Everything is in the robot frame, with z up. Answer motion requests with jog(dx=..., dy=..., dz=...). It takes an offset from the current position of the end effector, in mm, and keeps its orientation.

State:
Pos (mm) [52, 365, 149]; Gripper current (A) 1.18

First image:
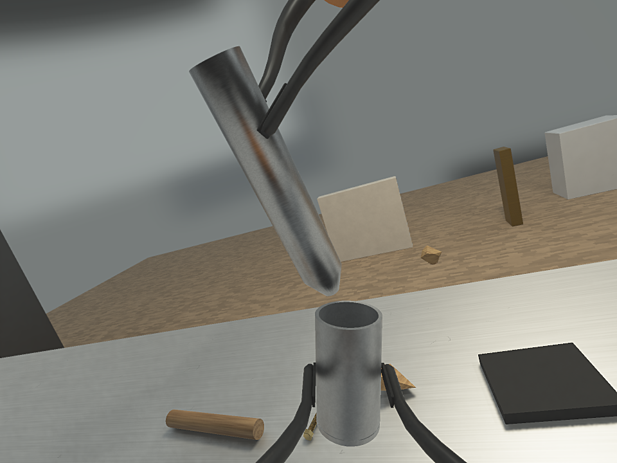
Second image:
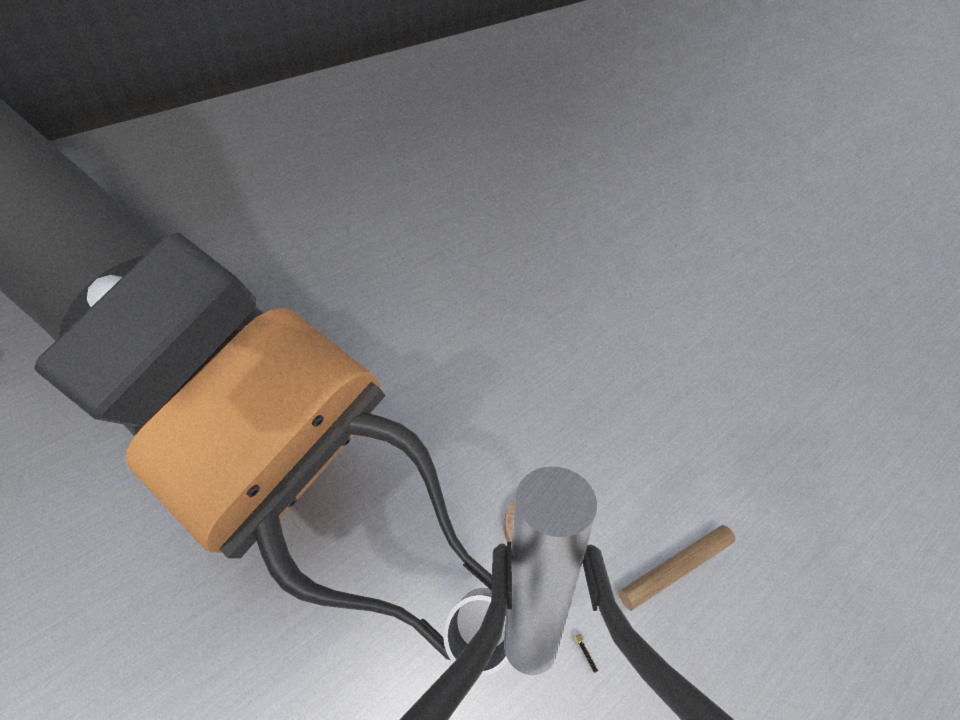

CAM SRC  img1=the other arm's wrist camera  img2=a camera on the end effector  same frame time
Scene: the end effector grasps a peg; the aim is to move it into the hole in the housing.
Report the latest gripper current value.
1.18 A
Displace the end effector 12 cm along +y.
jog(dx=0, dy=120, dz=0)
